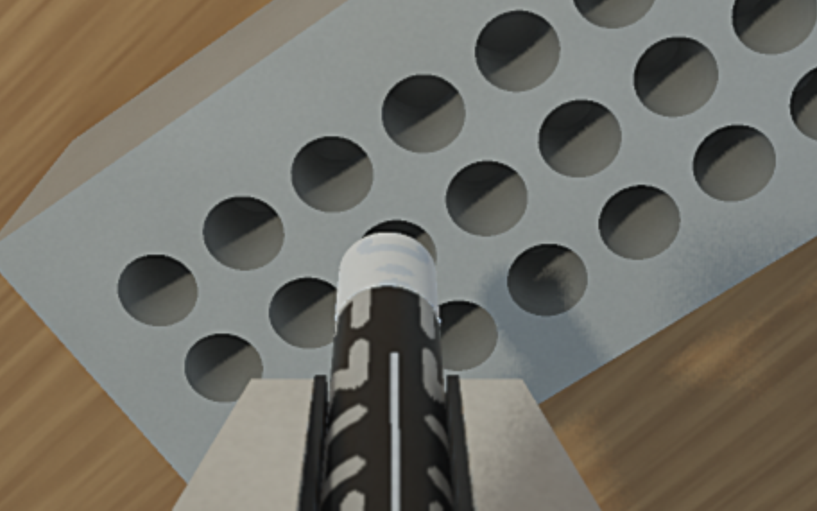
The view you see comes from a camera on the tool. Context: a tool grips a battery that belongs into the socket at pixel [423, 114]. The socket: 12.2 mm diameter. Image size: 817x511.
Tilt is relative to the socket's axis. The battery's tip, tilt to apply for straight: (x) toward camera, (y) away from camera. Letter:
y

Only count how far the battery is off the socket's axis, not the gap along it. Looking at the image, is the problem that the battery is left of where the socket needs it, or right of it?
It's left of it.

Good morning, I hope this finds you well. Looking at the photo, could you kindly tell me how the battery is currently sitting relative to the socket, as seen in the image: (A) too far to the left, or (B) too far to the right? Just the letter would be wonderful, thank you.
A

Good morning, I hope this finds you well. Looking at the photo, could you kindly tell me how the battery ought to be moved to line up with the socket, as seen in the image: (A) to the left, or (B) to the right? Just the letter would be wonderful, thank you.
B

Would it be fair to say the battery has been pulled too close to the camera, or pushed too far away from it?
pushed

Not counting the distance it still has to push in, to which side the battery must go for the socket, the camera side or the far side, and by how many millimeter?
To the camera side, 3.6 mm.
